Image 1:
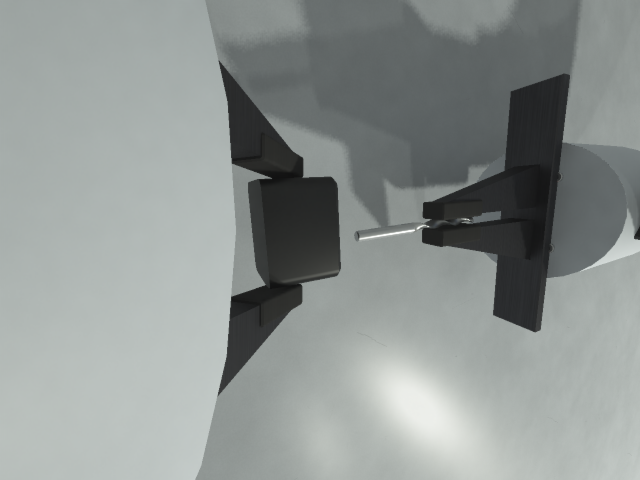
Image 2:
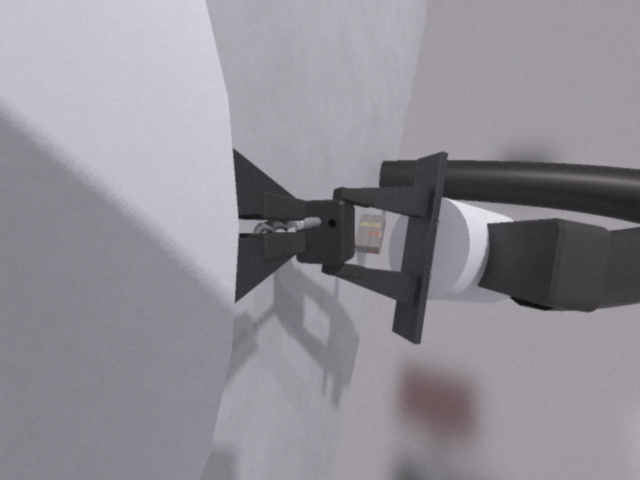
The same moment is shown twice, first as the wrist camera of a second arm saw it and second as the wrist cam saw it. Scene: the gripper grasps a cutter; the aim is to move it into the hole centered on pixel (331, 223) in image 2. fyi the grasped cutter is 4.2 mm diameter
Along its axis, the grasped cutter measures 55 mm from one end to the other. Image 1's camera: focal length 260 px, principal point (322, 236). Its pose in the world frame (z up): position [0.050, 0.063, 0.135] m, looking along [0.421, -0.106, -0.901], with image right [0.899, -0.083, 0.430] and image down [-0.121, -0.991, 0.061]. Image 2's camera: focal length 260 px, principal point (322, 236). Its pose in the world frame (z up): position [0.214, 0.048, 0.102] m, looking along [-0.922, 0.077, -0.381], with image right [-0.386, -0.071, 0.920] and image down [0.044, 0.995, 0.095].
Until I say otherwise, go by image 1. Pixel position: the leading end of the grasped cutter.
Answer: (356, 236)
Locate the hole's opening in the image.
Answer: (333, 239)
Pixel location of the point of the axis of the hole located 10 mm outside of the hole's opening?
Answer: (358, 235)
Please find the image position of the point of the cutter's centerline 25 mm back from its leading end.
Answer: (412, 227)
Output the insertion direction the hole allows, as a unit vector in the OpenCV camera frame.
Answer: [-0.92, 0.12, -0.38]
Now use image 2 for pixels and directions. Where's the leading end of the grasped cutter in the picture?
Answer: (316, 221)
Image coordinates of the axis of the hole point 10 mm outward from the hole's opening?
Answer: (325, 223)
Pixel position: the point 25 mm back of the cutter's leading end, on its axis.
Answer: (298, 224)
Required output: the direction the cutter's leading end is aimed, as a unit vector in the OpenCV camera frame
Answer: [0.26, -0.09, 0.96]
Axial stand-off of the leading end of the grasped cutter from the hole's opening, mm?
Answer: 11.0 mm
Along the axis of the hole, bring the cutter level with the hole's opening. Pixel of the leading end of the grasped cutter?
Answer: (324, 221)
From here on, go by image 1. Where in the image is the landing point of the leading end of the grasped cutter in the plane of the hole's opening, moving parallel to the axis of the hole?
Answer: (329, 240)
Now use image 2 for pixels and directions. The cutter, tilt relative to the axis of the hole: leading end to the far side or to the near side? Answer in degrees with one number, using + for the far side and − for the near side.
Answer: 5.1
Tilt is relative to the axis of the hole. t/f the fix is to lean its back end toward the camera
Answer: false
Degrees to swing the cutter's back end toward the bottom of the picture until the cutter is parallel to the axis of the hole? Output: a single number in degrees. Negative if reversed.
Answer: -2.2
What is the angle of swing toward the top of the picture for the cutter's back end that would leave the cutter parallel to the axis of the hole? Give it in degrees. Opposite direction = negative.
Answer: 2.2
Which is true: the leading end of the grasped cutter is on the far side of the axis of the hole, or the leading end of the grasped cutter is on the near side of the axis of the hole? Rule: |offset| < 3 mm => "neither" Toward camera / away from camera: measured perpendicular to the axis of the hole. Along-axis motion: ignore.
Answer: Far side
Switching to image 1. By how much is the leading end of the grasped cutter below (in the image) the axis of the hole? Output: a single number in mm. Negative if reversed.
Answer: 0.1
